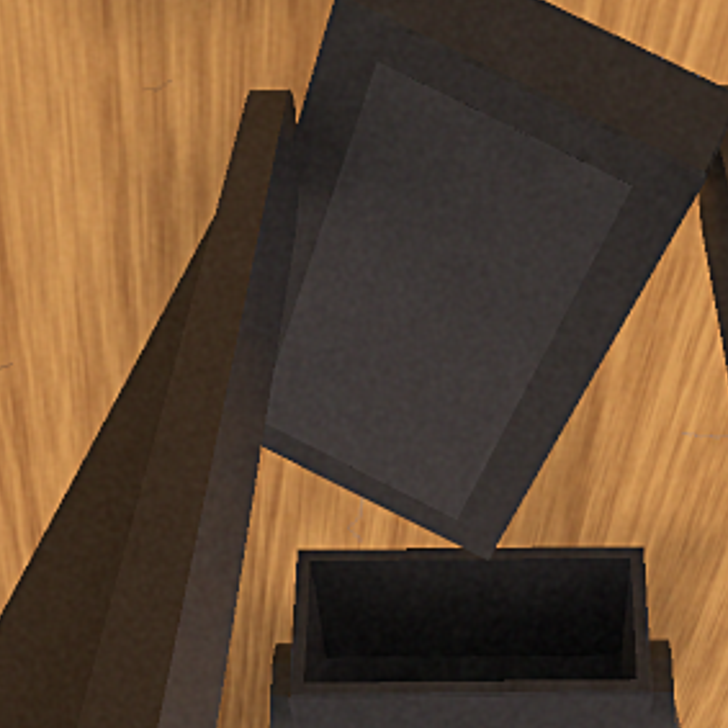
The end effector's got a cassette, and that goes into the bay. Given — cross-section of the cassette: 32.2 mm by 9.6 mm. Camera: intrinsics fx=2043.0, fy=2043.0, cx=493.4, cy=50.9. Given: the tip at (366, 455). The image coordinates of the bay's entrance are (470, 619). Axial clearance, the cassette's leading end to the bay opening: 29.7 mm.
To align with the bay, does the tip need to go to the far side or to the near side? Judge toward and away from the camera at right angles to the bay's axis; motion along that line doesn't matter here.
Near side

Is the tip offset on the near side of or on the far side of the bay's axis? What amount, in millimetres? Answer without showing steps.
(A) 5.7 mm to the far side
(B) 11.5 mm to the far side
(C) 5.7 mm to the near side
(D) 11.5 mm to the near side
A

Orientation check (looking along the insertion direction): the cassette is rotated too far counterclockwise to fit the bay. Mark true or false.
False

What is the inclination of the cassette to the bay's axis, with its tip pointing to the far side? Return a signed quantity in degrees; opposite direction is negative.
2

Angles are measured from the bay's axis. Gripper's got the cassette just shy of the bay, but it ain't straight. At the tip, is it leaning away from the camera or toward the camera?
Away

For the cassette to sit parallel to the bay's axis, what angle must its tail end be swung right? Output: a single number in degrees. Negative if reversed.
-15

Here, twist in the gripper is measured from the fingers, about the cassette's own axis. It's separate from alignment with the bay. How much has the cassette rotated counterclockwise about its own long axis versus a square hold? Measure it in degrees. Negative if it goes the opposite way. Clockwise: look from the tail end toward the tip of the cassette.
-23
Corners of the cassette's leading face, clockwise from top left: (249, 352), (520, 487), (487, 562), (208, 421)
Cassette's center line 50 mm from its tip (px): (482, 184)
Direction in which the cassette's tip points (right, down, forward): [-0.25, 0.62, 0.75]
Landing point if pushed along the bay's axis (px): (380, 581)
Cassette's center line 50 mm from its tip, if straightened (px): (333, 168)
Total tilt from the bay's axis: 15°
